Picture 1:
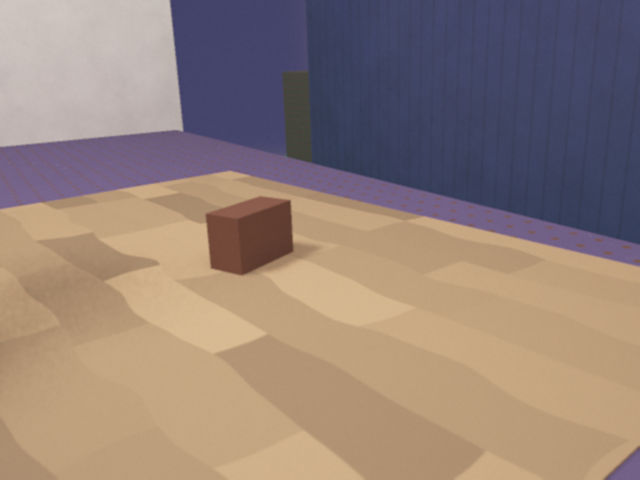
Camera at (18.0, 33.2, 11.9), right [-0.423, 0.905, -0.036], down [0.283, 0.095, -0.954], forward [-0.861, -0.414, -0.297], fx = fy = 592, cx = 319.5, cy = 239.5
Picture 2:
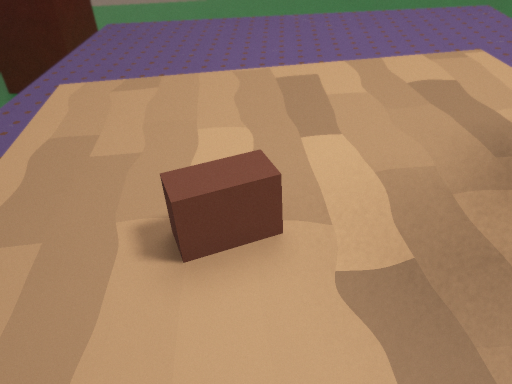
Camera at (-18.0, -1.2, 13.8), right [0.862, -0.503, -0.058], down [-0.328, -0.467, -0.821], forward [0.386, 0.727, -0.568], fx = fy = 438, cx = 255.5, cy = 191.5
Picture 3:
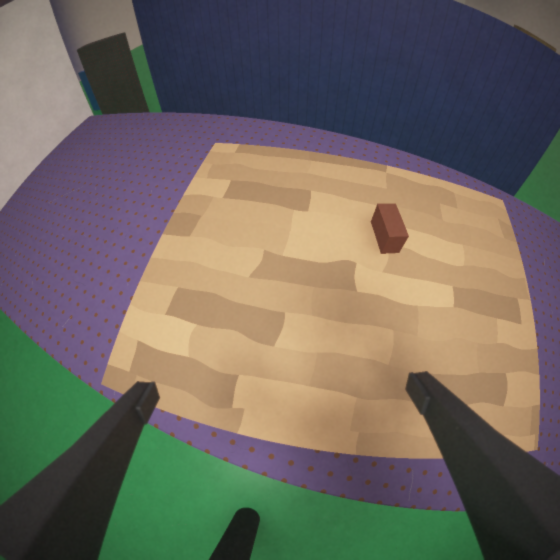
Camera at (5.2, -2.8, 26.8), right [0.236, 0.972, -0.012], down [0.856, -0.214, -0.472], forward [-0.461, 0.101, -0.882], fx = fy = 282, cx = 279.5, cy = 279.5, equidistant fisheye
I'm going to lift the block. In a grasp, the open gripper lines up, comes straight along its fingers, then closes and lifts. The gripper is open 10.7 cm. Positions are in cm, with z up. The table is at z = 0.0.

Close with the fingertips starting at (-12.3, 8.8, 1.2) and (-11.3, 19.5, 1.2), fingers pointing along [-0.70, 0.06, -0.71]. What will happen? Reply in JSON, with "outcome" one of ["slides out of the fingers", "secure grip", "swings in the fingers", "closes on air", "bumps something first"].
{"outcome": "secure grip"}
